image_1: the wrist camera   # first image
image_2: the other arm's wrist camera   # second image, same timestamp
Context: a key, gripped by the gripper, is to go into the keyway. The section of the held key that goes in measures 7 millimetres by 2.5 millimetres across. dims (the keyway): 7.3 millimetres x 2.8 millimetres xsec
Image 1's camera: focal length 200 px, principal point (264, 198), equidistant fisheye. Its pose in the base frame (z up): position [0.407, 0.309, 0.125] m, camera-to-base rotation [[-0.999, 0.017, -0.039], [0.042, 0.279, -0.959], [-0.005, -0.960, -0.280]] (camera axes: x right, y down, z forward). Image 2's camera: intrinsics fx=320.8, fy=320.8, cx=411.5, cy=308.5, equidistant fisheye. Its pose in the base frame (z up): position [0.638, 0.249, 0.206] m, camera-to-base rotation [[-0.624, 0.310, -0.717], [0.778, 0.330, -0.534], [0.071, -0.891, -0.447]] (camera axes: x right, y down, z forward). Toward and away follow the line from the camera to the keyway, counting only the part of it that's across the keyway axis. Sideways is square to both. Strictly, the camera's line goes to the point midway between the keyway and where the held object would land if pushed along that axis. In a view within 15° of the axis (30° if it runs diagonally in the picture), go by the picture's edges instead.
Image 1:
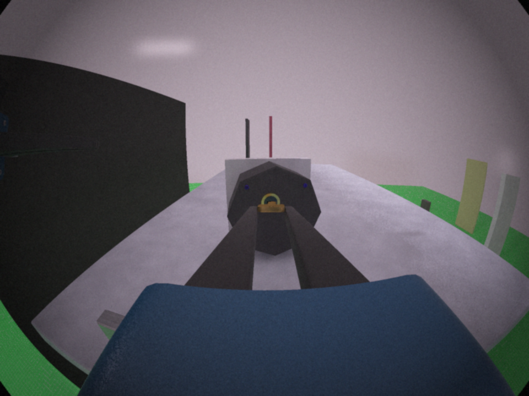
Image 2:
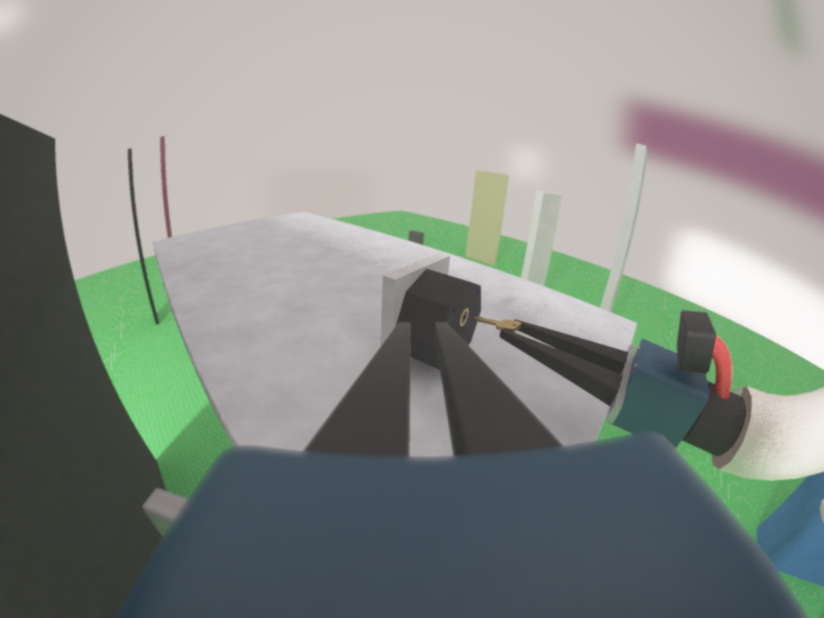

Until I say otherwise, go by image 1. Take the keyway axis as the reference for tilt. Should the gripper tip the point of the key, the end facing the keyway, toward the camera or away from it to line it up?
Toward the camera
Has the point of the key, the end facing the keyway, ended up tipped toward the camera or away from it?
Away from it
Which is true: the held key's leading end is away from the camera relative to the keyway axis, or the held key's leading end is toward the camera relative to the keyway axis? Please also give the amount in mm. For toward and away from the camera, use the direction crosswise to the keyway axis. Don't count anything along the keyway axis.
2.5 mm toward
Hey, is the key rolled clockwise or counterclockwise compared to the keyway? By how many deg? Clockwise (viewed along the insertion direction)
Can't tell exactly from this view: probably between 19° clockwise and 14° counterclockwise. I'd look again from closer, or from another side.
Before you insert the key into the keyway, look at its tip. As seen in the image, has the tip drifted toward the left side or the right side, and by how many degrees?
The right side, 4 degrees
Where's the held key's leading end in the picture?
(272, 203)
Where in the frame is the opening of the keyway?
(270, 202)
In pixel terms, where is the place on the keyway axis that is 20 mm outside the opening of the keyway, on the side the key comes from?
(274, 209)
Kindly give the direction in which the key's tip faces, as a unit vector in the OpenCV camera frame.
[0.07, -0.07, 0.99]
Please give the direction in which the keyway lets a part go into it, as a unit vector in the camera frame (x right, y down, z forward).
[-0.12, -0.28, 0.95]
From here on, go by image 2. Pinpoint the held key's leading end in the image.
(475, 318)
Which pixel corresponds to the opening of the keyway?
(464, 317)
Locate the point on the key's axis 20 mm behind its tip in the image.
(493, 322)
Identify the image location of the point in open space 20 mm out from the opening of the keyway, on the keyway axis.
(483, 324)
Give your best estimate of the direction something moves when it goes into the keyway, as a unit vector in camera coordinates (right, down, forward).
[-0.83, -0.30, 0.47]
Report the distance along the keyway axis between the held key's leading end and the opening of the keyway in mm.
10.7 mm
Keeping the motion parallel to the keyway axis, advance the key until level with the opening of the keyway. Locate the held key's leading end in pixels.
(464, 314)
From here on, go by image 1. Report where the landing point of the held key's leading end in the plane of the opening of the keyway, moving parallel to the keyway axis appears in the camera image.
(270, 199)
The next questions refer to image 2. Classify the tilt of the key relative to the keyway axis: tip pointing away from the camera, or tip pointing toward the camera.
away
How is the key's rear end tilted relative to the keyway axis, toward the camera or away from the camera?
toward
